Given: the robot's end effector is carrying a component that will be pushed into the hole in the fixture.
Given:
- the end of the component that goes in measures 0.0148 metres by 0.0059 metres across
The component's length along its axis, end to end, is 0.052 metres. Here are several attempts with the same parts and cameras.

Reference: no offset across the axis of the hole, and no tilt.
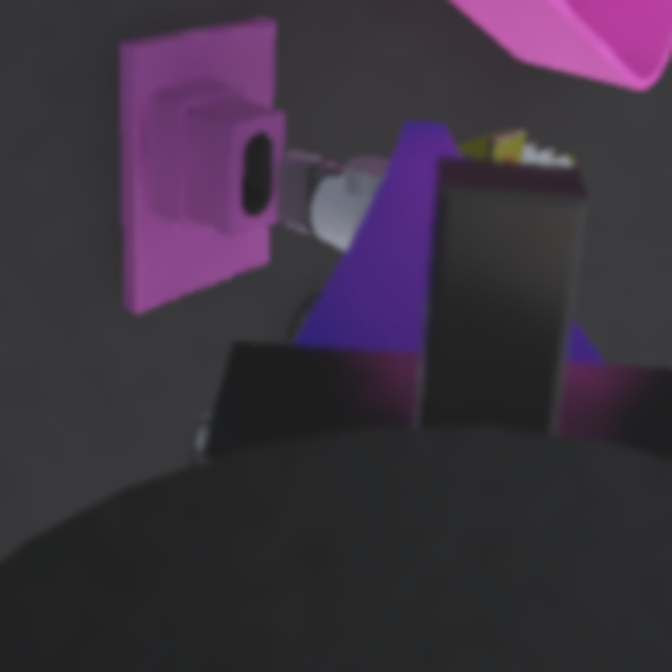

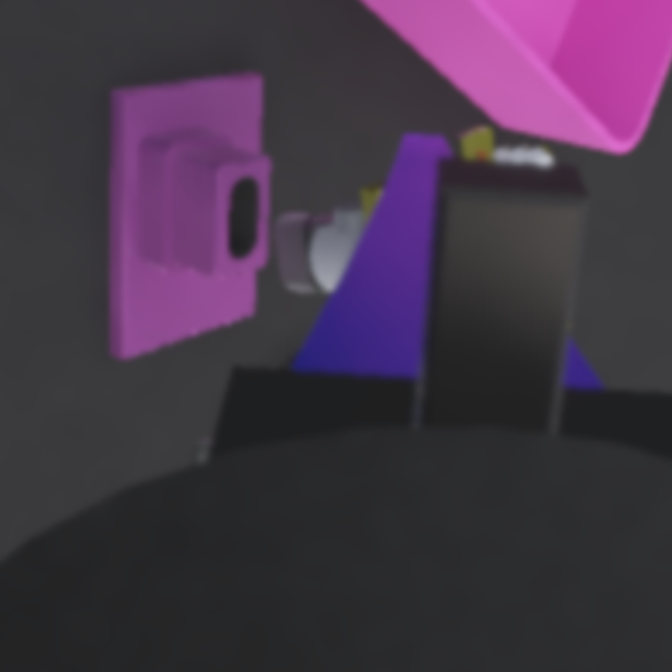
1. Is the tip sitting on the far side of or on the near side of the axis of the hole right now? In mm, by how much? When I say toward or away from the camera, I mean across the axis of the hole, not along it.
1.5 mm to the far side
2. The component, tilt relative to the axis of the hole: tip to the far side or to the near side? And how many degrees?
6° to the far side
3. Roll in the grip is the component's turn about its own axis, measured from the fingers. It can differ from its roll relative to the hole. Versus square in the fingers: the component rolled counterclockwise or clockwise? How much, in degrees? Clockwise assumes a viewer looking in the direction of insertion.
0°
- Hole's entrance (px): (243, 218)
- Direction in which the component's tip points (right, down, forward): [-0.78, -0.01, 0.63]
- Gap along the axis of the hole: 12.2 mm

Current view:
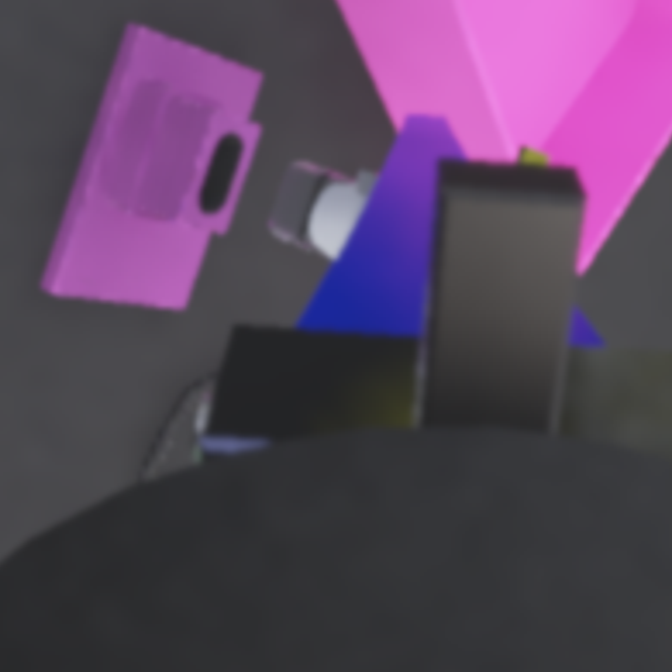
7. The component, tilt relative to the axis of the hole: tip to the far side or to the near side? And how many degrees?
0°
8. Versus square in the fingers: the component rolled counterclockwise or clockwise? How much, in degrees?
24° clockwise
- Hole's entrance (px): (221, 174)
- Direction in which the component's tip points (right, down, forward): [-0.78, -0.28, 0.56]
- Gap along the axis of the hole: 17.9 mm

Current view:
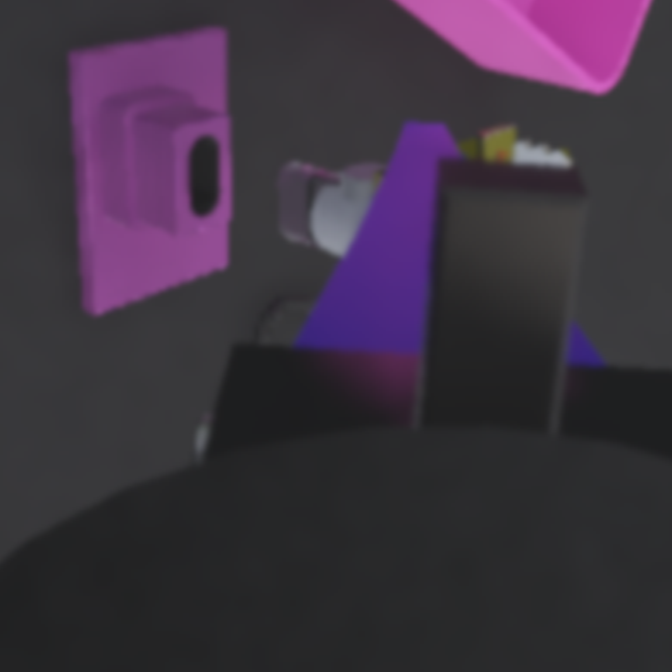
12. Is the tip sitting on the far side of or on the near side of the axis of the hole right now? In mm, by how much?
2.1 mm to the far side
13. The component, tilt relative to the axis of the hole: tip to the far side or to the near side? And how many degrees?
2° to the far side
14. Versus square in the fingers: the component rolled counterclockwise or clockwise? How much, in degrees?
0°
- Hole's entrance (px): (205, 176)
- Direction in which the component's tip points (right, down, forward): [-0.77, -0.21, 0.61]
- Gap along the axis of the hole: 21.0 mm

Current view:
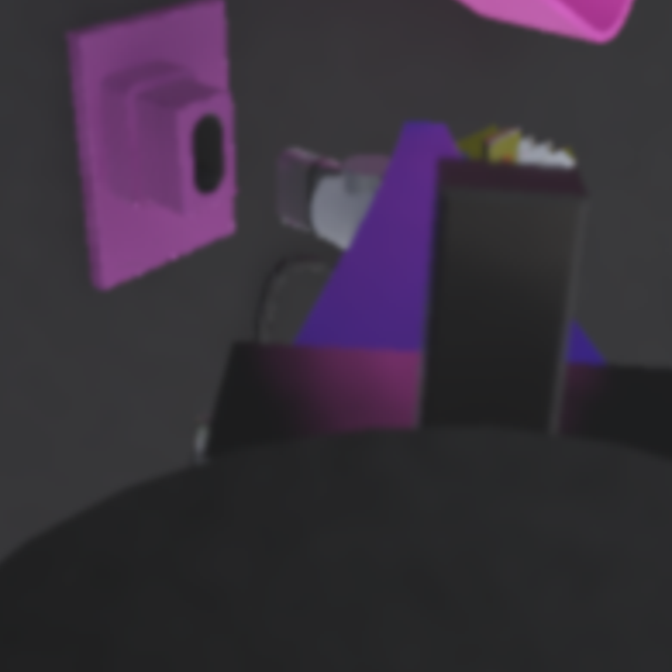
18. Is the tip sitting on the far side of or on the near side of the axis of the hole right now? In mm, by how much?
0.0 mm
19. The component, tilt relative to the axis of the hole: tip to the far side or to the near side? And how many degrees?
0°
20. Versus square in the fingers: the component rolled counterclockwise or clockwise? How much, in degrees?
4° counterclockwise
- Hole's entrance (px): (208, 154)
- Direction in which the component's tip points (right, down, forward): [-0.78, -0.28, 0.56]
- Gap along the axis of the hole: 21.6 mm

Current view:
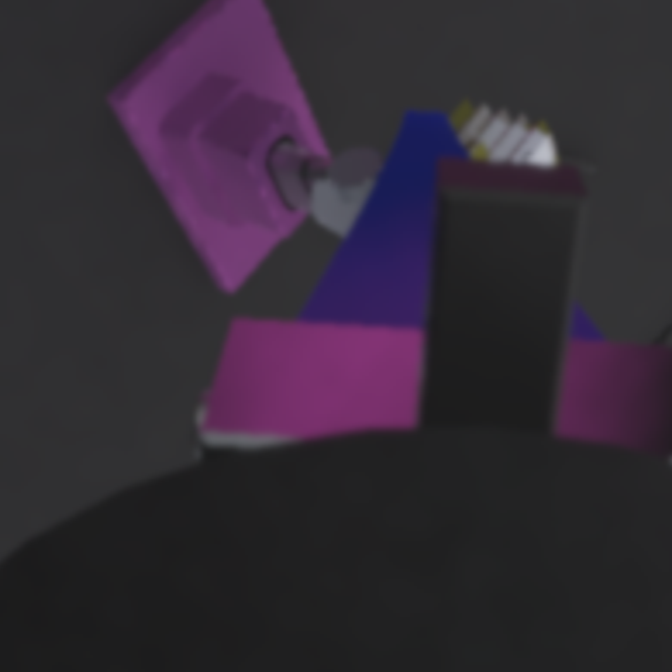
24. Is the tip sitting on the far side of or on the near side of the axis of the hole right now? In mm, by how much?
0.9 mm to the near side
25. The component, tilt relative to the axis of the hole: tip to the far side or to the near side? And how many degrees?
0°
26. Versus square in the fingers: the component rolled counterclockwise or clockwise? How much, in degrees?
31° counterclockwise
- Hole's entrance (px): (289, 173)
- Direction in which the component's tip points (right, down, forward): [-0.78, -0.28, 0.56]
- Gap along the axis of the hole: 0.4 mm

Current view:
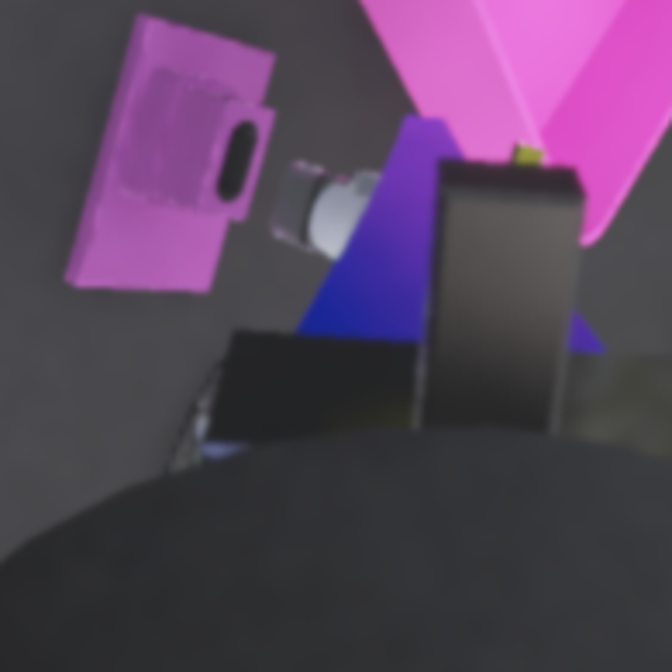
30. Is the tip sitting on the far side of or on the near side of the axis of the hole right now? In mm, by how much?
1.7 mm to the near side
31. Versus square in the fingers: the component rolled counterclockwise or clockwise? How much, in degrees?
20° clockwise
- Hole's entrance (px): (237, 161)
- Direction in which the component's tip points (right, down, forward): [-0.78, -0.27, 0.57]
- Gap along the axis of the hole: 16.5 mm

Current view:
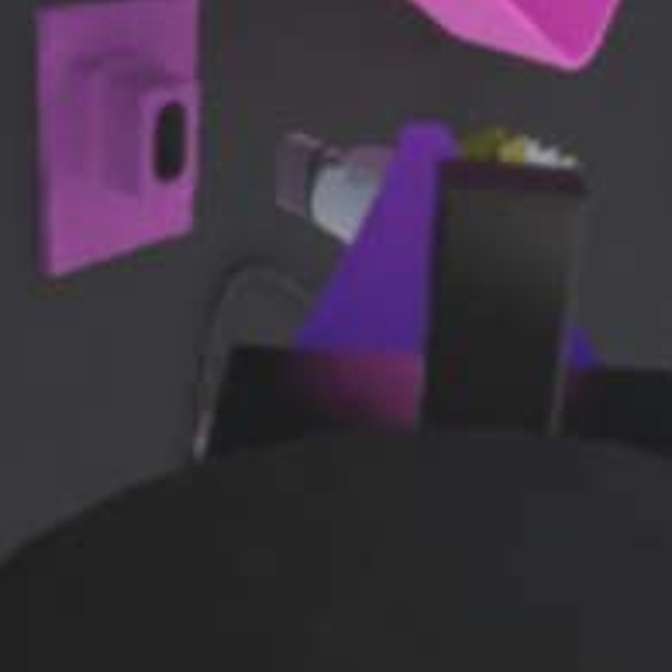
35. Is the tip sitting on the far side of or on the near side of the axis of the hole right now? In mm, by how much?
4.2 mm to the far side
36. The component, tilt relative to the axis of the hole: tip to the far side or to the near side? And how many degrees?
1° to the near side
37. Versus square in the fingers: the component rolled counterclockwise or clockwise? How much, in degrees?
4° counterclockwise
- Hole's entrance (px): (171, 142)
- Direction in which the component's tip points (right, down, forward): [-0.77, -0.35, 0.53]
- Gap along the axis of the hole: 26.2 mm
